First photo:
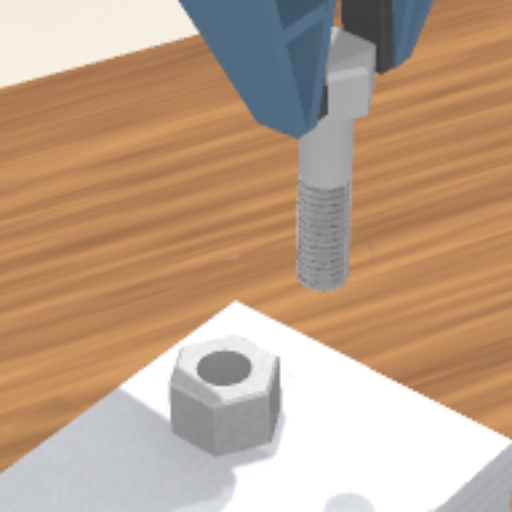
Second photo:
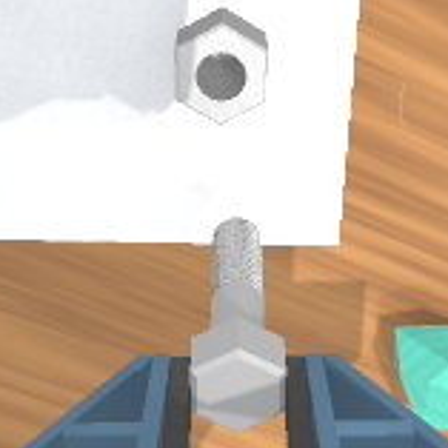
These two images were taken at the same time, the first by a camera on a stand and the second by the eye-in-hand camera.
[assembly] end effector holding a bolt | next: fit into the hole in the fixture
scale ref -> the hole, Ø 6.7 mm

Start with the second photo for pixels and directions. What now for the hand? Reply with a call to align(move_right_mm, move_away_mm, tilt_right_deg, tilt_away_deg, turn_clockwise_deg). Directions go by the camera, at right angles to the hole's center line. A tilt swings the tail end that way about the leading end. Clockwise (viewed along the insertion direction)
align(-2.1, -13.7, 0, -3, 0)
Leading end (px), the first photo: [322, 276]
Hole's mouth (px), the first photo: [224, 368]
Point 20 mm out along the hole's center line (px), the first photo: [217, 230]
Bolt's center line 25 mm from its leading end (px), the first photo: [327, 90]
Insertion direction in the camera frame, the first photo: [0.04, 0.85, 0.52]
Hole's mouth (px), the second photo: [221, 76]
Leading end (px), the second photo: [236, 236]
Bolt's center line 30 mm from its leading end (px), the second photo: [238, 395]
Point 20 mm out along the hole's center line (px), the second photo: [219, 137]
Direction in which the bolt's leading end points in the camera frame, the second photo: [-0.01, -0.56, 0.83]
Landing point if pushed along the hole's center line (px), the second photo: [236, 172]
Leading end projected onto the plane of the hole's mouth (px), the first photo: [325, 404]
